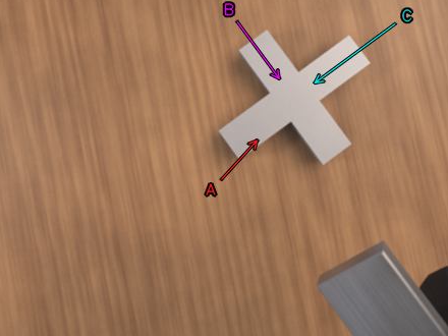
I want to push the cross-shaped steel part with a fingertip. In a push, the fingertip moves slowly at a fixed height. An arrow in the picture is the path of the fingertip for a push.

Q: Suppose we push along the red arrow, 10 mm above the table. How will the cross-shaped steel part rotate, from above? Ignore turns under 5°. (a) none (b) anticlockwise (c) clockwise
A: a
